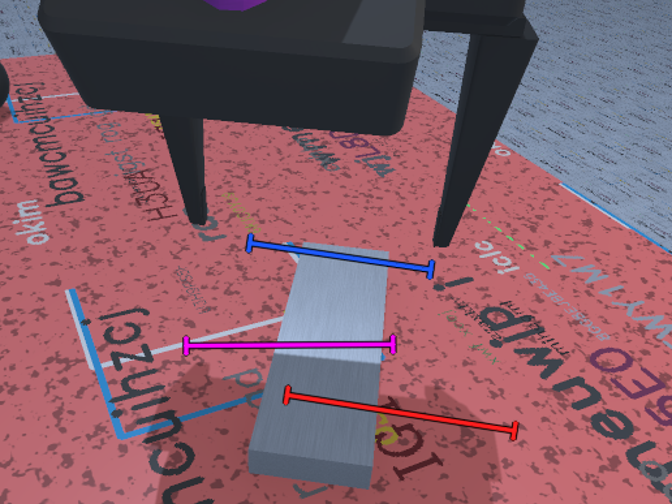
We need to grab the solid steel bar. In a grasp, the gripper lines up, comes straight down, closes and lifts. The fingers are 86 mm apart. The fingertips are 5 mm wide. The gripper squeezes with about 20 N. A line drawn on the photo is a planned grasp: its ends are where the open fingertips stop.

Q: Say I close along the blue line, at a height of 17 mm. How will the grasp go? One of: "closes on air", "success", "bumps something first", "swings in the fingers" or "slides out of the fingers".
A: closes on air
